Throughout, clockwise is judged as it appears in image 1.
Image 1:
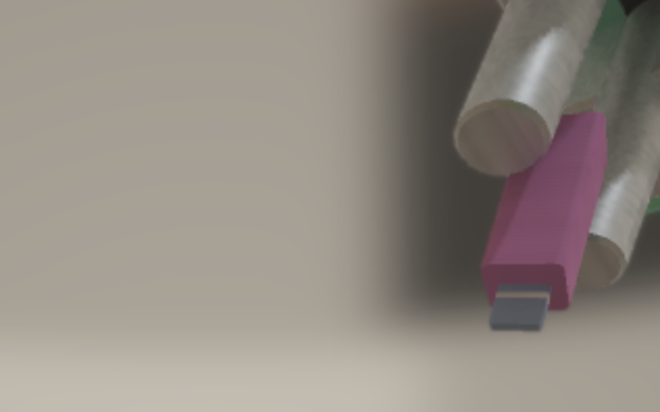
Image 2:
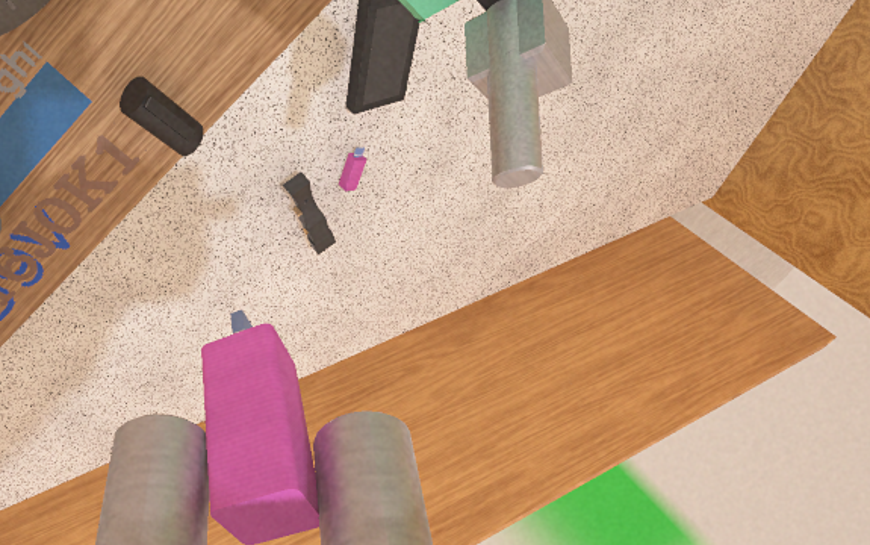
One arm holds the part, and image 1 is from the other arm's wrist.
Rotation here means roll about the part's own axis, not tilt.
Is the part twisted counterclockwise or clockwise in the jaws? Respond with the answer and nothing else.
clockwise

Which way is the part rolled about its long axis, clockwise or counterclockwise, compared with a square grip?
clockwise
